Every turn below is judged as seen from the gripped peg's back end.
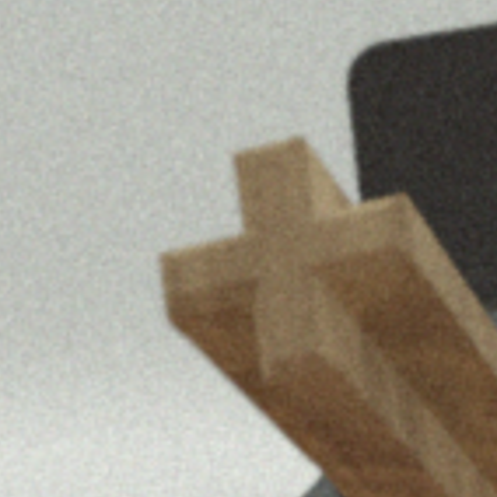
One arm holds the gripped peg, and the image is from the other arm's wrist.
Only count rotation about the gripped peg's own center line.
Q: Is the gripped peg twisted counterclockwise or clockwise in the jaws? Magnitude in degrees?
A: Clockwise, 5 degrees
